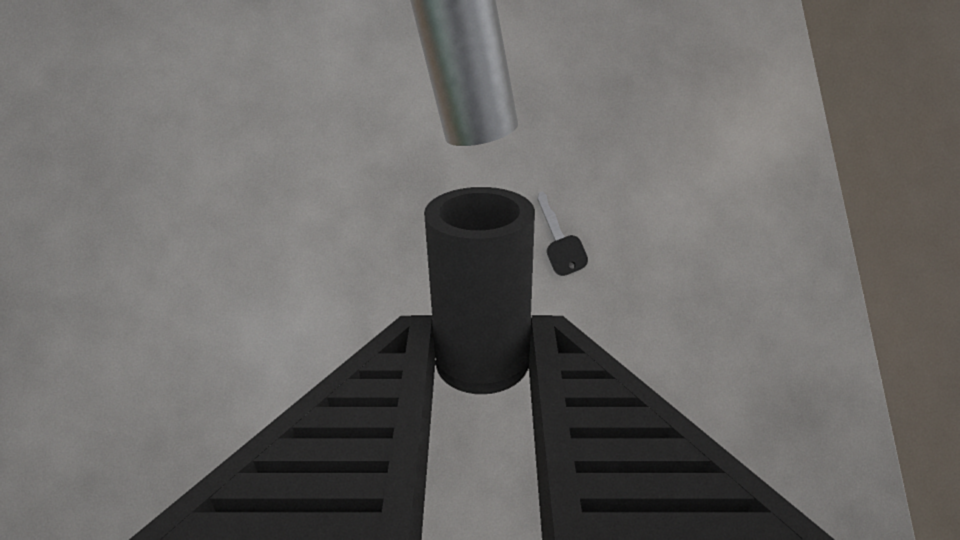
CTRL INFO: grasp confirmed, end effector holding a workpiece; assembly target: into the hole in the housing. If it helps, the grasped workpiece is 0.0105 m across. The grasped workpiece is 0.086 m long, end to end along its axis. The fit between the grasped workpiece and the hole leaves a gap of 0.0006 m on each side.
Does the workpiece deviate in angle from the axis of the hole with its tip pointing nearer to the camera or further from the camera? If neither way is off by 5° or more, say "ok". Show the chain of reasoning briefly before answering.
Tip at (481, 131)
10 mm back along its center line: (465, 59)
If it were straight, that would be at (480, 57)
The difference has a component of 0.5 px further from the camera
At about 1.92 px/mm, that's 0.5 / 1.92 = 0.3 mm
Its back end leans asin(0.3 / 10) = 2° that way, so its tip points nearer to the camera
Final answer: ok
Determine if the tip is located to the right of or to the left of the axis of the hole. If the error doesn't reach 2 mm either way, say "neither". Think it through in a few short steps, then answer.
Tip at (481, 131), hole at (479, 210)
Gap along the axis ≈ 10.0 mm
Pushed straight in, it lands at (482, 195)
Its miss has a component of 3.3 px to the right
Scale that way ≈ 6.83 px/mm
Offset = 3.3 / 6.83 = 0.5 mm
Final answer: neither
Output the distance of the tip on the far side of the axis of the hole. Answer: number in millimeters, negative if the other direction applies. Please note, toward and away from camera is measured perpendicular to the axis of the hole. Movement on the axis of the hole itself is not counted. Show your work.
Tip at (481, 131), hole at (479, 210)
Gap along the axis ≈ 10.0 mm
Pushed straight in, it lands at (482, 195)
Its miss has a component of 15.4 px further from the camera
Scale that way ≈ 3.1 px/mm
Offset = 15.4 / 3.1 = 5.0 mm
Final answer: 5.0
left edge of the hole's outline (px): (439, 211)
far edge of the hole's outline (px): (479, 192)
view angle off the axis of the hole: 62°
